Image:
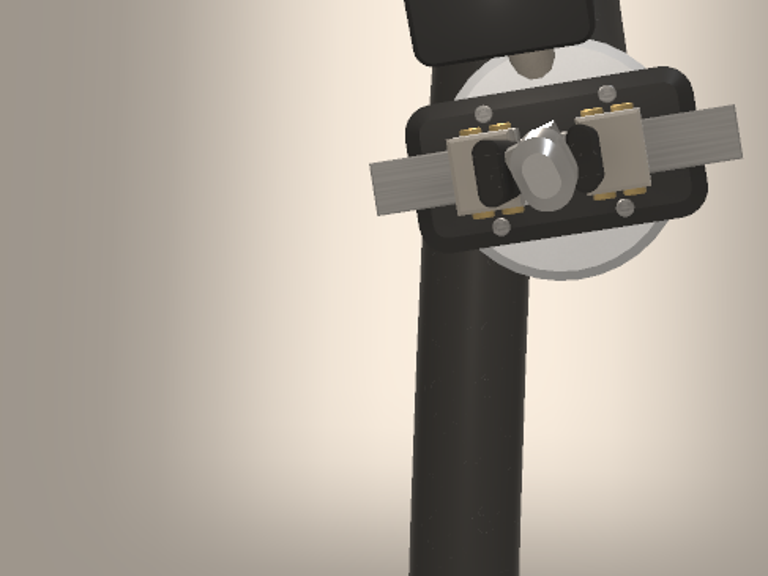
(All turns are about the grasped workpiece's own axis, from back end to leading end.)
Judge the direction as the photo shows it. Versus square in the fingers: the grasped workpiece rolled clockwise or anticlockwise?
Anticlockwise

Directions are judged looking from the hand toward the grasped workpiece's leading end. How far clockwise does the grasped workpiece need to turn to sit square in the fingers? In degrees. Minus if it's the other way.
-18

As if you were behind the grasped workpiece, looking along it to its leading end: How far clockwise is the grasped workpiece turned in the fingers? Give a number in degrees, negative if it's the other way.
18

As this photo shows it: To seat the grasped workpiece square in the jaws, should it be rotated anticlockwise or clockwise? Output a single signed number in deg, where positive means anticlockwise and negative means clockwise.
-18
